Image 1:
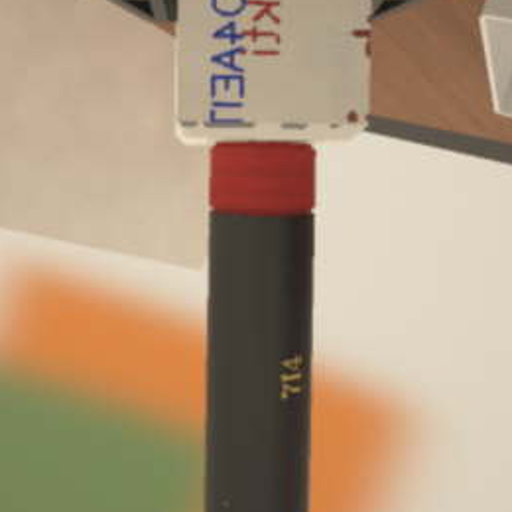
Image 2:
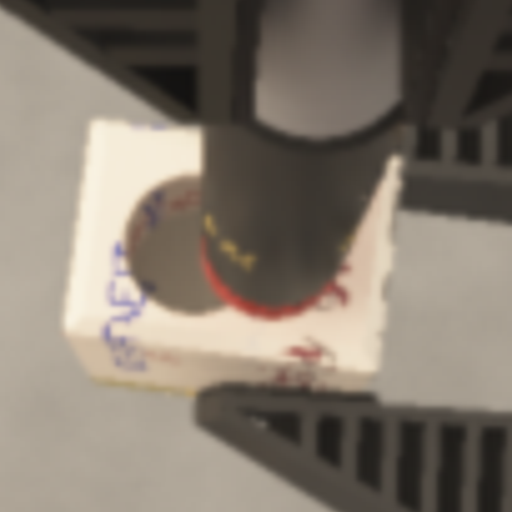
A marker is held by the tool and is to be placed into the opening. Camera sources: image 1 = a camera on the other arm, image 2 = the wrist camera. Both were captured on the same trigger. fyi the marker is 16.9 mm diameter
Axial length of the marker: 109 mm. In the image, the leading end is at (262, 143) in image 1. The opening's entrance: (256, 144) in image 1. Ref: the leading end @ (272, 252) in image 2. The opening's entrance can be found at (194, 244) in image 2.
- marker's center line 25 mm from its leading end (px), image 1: (260, 300)
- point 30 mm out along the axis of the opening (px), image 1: (253, 316)
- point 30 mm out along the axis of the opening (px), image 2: (192, 188)
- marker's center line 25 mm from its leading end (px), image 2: (281, 208)
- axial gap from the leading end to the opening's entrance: 0 mm
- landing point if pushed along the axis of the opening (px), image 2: (272, 252)
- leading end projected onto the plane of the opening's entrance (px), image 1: (262, 142)

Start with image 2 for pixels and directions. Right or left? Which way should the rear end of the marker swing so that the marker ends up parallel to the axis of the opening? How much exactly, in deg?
0°

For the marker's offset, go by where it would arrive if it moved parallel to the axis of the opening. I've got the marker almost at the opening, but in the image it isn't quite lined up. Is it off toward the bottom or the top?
bottom

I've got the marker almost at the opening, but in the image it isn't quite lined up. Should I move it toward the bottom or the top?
top

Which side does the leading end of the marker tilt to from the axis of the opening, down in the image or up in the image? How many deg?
0°
